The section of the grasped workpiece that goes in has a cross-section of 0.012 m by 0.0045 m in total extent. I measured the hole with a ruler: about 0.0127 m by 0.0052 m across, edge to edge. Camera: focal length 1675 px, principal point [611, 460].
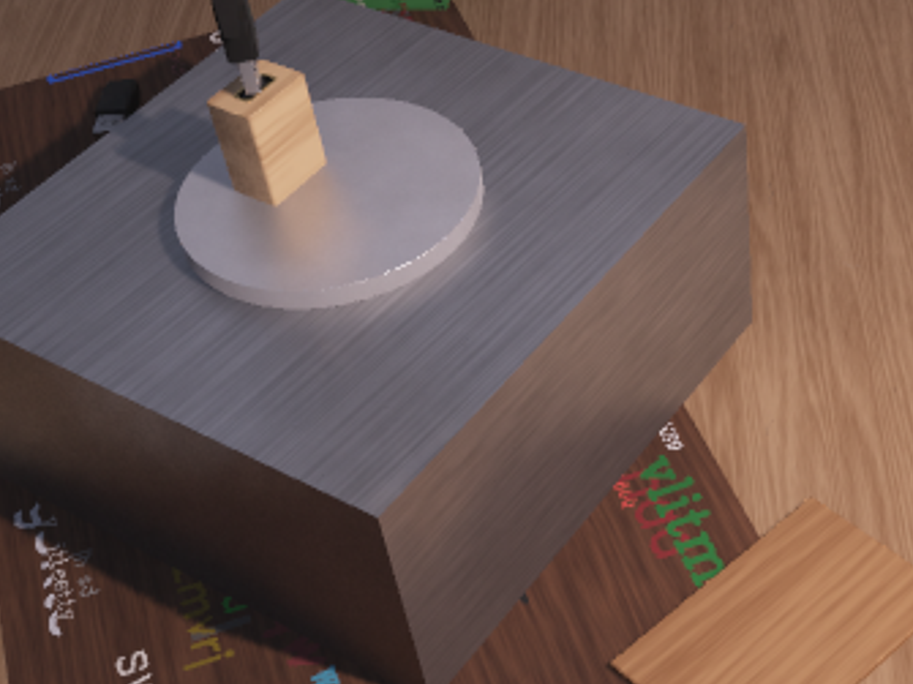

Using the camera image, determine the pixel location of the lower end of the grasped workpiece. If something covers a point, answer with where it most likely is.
[253, 84]

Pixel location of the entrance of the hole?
[255, 87]

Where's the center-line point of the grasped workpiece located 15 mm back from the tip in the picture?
[240, 41]

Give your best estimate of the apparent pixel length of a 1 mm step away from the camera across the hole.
1.8

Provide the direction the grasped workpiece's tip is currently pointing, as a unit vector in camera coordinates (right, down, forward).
[0.09, 0.70, 0.71]

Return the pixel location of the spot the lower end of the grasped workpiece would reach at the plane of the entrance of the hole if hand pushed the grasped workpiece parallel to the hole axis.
[254, 90]

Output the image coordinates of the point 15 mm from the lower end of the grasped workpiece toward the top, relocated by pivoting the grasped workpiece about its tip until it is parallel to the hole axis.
[240, 42]

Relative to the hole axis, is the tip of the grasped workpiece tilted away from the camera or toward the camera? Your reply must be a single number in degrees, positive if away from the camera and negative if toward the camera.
-2

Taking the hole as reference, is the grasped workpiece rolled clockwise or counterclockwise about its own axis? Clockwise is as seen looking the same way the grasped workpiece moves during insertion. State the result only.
Counterclockwise

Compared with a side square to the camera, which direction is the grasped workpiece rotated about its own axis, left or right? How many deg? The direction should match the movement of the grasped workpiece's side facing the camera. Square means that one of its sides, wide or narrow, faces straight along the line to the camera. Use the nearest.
Unclear from this view: somewhere between 14 degrees left and 16 degrees right. I'd look again from closer, or from another side.
